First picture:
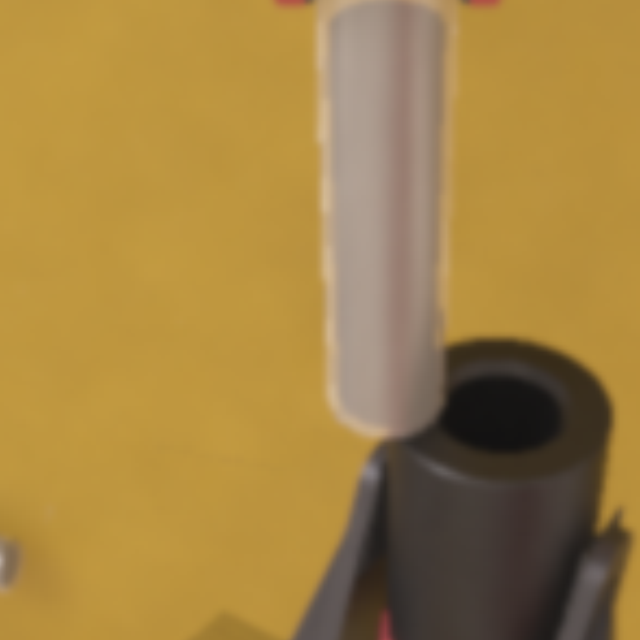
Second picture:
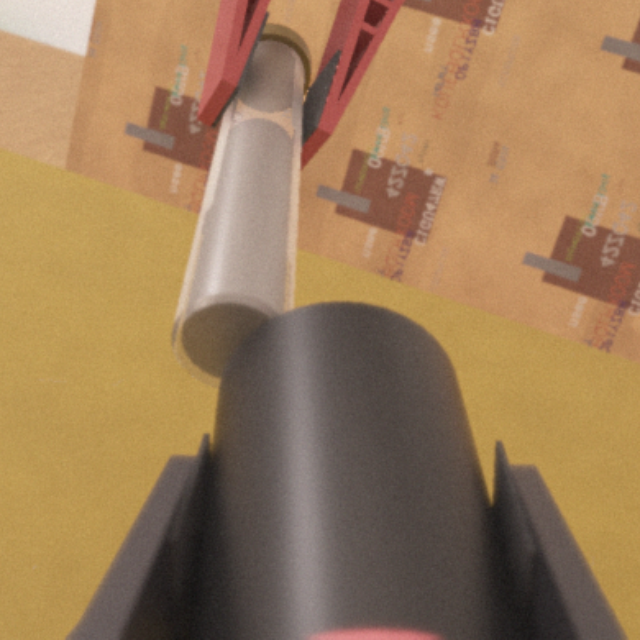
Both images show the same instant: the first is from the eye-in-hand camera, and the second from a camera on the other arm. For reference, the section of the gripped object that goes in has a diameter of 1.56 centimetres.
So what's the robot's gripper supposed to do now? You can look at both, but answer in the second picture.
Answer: Tilt the gripped object's rear end 3° away from the viewer, pivoting on its tip. Shift the gripped object 14.1 mm to the right and 7.8 mm away from the viewer. Then slide it straight in.
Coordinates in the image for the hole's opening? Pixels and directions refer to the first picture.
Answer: (501, 405)
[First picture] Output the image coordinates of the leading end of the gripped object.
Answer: (386, 401)
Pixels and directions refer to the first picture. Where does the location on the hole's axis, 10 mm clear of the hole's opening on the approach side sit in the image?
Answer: (505, 350)
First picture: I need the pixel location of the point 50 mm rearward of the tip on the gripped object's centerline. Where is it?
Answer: (386, 99)
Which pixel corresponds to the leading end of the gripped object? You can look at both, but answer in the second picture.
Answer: (230, 347)
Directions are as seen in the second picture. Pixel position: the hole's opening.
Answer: (338, 402)
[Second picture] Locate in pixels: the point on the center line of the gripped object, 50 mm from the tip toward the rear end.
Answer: (255, 175)
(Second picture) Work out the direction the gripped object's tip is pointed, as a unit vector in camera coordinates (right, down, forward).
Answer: [-0.03, 0.49, -0.87]
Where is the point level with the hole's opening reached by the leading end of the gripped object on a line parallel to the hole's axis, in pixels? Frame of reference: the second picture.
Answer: (230, 352)
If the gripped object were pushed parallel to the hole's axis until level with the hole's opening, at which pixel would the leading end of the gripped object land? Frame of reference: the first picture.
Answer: (386, 407)
